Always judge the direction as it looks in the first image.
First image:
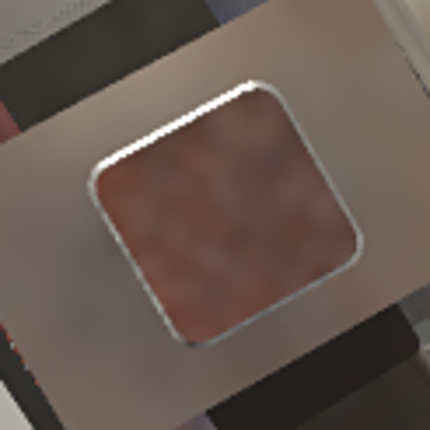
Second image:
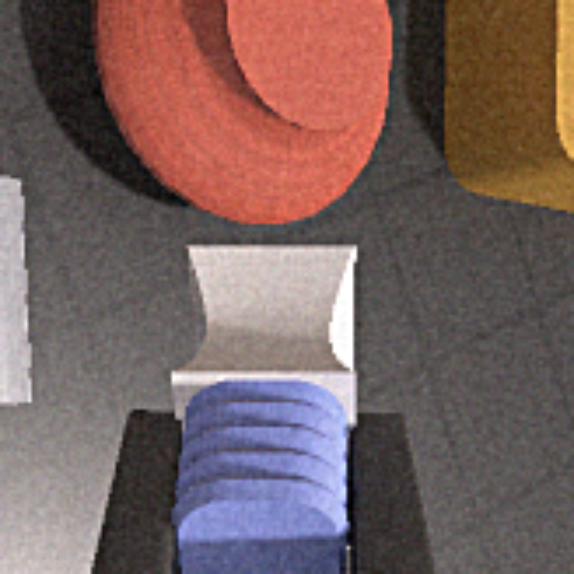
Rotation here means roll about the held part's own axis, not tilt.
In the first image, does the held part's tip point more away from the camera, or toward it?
Toward

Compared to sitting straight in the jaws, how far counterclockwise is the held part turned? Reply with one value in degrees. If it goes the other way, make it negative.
-2

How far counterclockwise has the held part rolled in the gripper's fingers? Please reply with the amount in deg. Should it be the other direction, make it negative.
-2

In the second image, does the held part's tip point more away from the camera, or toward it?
Away
